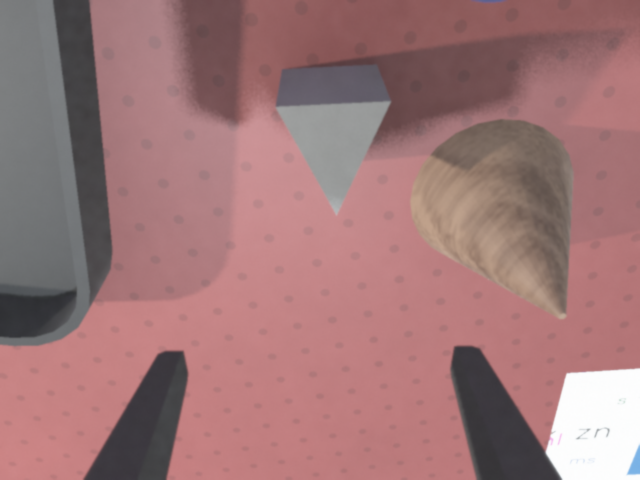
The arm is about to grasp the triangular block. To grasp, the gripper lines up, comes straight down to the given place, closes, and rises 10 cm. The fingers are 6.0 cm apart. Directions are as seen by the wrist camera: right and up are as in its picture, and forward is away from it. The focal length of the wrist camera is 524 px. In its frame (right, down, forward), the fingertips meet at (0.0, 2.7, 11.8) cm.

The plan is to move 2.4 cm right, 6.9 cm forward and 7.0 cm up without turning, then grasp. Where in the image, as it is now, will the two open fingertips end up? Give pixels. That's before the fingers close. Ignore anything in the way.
(302, 119) and (470, 117)

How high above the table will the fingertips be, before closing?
1.8 cm

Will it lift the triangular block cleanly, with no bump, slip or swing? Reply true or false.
false
